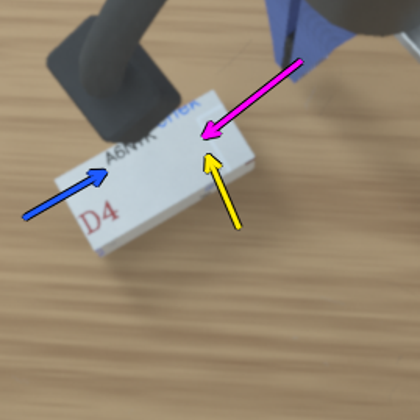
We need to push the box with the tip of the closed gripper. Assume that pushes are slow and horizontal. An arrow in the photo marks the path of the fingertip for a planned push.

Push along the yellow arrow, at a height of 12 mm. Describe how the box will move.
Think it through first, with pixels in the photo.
The push goes from (238, 226) to (208, 156).
In the photo, it goes mostly up.
The center of mass is at (156, 174).
The push's line passes right of the center of mass.
Pushing up, right of the center of mass, turns it counterclockwise.
Answer: It slides, and turns counterclockwise by about 25° (seen from above).
